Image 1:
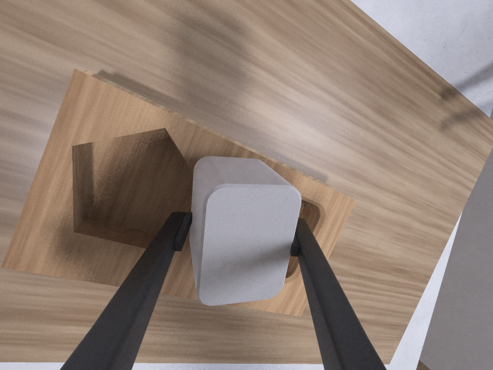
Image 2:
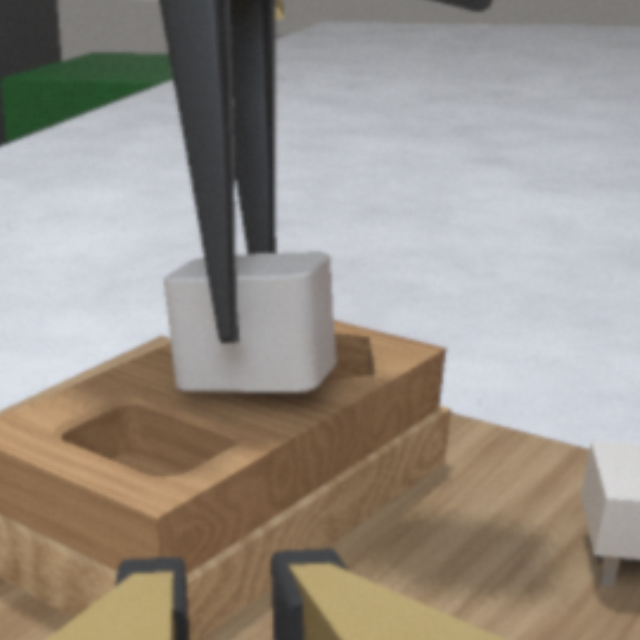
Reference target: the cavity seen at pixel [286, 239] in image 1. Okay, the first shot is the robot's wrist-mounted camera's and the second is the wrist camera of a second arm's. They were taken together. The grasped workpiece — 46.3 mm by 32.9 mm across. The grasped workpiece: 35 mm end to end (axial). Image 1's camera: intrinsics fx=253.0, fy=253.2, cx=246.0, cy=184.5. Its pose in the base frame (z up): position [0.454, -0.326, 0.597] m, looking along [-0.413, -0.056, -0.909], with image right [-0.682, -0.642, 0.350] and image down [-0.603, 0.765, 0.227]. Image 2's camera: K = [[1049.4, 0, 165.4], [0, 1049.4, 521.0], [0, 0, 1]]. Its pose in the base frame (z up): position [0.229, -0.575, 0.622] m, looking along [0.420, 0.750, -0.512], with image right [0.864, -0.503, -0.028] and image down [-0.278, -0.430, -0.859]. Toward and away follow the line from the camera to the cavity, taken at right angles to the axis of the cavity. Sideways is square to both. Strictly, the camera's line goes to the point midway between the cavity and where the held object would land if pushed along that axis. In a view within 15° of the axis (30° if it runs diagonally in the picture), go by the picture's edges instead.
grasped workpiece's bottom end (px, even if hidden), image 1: [227, 205]
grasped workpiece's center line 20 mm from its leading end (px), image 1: [238, 227]
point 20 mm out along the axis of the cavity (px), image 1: [307, 256]
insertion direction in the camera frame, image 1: [-0.35, -0.23, 0.91]
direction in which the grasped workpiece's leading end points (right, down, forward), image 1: [-0.27, -0.35, 0.90]
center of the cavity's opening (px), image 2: [146, 434]
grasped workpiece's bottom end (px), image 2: [256, 376]
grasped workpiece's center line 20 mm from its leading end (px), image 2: [251, 314]
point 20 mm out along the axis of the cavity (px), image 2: [143, 371]
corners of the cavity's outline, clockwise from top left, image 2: [51, 431], [128, 396], [243, 436], [167, 478]
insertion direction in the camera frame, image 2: [0.03, 0.86, 0.51]
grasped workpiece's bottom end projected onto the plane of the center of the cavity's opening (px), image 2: [256, 394]
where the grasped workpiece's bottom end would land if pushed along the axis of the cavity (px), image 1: [223, 201]
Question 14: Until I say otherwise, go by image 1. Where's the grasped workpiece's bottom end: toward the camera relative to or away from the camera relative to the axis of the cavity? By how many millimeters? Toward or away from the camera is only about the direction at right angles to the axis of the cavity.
toward, 43.3 mm
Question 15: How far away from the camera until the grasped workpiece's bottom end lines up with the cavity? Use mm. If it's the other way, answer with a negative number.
43.3
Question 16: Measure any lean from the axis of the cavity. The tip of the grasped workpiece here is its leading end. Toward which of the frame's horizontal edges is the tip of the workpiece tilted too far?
Toward the top edge
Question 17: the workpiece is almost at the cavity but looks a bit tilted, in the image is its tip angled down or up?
its tip is angled up.
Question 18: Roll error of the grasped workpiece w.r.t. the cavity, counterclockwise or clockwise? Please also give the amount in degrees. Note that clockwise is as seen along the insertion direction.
counterclockwise, 19.9 deg
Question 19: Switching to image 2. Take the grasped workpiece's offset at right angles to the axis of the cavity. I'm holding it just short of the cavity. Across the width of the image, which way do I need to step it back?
To the left.
